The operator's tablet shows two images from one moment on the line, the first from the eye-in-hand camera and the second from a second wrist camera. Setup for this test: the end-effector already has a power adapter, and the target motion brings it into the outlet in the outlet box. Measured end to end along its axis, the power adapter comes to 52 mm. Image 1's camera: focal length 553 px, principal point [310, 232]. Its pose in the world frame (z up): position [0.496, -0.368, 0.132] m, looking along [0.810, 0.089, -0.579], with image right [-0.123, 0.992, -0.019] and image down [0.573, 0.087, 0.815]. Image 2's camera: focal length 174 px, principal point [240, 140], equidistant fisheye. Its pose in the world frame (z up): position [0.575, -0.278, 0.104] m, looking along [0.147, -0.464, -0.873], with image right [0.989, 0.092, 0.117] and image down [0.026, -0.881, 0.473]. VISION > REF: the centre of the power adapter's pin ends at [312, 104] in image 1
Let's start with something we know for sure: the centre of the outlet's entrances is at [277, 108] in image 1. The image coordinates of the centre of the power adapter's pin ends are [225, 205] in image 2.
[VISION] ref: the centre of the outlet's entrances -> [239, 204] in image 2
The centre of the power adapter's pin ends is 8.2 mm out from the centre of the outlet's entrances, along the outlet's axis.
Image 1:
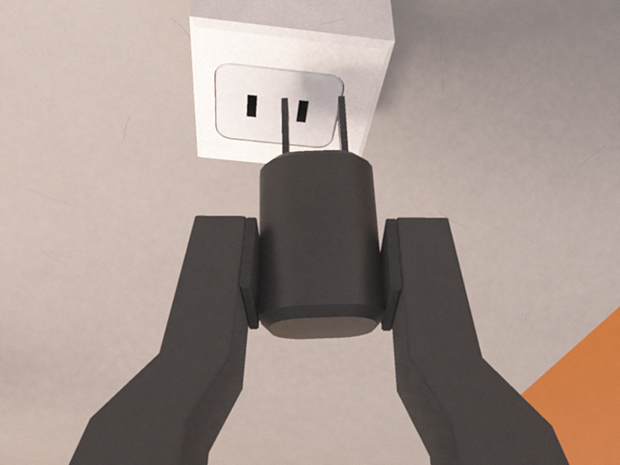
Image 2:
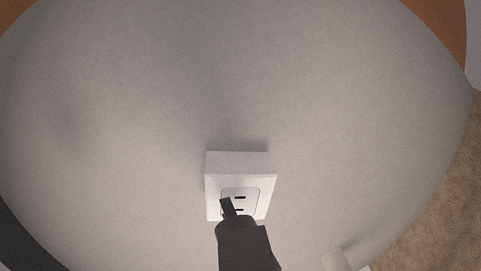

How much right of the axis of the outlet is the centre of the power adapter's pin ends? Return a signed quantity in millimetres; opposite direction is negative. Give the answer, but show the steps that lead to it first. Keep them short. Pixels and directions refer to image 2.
Tip at [225, 205], outlet at [239, 204]
Gap along the axis ≈ 8.2 mm
Pushed straight in, it lands at [224, 196]
Its miss has a component of 13.6 px left
Scale that way ≈ 1.54 px/mm
Offset = 13.6 / 1.54 = 8.8 mm
=> -8.8

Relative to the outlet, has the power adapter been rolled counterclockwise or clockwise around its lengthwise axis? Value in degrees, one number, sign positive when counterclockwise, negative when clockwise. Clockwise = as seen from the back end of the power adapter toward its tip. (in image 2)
8

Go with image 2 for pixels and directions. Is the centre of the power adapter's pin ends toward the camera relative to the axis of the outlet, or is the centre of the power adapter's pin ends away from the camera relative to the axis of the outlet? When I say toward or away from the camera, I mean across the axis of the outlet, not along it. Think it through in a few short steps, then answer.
Image 2: tip at [225, 205], outlet at [239, 204]
Image 1: tip at [312, 104], outlet at [277, 108]
Let g be the gap along the axis, d the offset away from image 2's camera, and s the offset to the right in image 2
s ≈ -8.8 mm
In image 2 it looks 0.0 mm out along the axis: 0.76 g + 0.65 d + 0.03 s = 0.0
In image 1 it looks 8.0 mm across the axis (right is positive): -0.99 d + 0.12 s = 8.0
Solving: g = 8.2 mm, d = -9.1 mm
=> toward

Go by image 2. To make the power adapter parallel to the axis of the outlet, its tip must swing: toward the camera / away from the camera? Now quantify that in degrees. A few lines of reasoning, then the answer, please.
Tip at [225, 205]
10 mm back along its center line: [230, 217]
If it were straight, that would be at [226, 219]
The difference has a component of 0.5 px toward the camera
At about 1.04 px/mm, that's 0.5 / 1.04 = 0.5 mm
Its back end leans asin(0.5 / 10) = 3° that way, so its tip points away from the camera
=> 3° toward

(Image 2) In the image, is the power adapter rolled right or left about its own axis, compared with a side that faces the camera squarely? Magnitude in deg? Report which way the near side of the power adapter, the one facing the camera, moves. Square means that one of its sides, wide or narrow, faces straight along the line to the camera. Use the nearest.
8° right

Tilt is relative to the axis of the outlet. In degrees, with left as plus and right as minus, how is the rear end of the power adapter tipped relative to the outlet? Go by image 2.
-12°

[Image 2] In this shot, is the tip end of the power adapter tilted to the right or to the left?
It's tilted to the left.

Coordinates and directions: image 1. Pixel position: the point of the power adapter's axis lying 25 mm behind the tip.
[317, 202]

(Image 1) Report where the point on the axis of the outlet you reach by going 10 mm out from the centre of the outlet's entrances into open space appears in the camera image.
[274, 137]

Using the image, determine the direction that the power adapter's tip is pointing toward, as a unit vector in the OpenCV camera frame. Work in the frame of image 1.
[-0.03, -0.92, 0.39]

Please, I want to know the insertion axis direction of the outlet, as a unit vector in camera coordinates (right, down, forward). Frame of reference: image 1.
[0.02, -0.82, 0.58]

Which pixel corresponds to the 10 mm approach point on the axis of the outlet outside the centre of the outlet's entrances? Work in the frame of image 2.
[241, 215]

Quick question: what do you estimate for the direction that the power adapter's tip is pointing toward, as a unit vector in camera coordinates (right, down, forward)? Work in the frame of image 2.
[-0.32, -0.40, 0.86]

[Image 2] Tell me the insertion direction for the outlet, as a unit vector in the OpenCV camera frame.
[-0.12, -0.47, 0.87]

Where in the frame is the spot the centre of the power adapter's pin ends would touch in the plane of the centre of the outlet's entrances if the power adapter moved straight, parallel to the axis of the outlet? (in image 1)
[313, 80]

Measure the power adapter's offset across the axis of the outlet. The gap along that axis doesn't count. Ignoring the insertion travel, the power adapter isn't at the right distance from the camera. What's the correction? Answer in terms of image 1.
Move it farther from the camera.

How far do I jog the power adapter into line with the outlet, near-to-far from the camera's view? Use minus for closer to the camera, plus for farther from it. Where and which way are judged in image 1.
+9.5 mm

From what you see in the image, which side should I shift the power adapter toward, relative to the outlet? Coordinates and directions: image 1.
The left

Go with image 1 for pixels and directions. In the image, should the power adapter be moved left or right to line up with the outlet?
Left
